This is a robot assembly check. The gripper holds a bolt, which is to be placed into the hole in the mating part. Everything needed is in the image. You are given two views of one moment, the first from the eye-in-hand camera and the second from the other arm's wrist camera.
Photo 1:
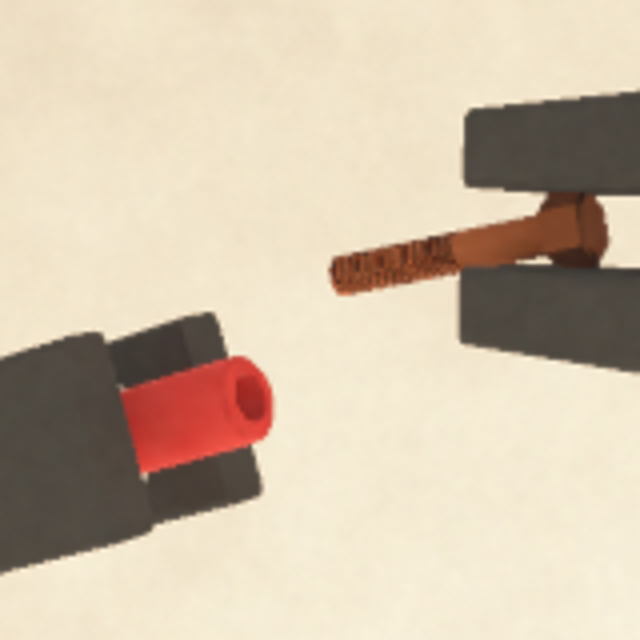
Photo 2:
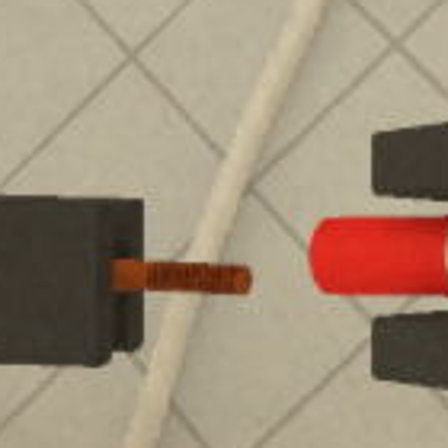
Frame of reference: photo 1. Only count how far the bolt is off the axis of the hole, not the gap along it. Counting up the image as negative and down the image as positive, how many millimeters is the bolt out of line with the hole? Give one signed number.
-6.5 mm
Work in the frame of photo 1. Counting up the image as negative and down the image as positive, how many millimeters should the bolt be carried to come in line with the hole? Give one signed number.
+6.5 mm
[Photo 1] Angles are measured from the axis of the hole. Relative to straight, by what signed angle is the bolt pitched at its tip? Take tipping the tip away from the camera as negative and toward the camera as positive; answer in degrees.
+2°
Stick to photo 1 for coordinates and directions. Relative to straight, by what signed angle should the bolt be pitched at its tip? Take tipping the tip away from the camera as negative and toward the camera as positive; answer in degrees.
-2°
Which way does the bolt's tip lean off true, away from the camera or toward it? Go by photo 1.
Toward
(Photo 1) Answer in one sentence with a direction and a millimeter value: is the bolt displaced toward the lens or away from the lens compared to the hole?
It is displaced 1.9 mm toward the lens.
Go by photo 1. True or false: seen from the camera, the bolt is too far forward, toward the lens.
True
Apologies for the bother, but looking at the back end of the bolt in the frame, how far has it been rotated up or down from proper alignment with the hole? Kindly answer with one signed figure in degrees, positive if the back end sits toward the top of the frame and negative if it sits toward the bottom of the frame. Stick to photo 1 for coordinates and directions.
-6°
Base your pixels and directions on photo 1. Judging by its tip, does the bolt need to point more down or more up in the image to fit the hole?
down
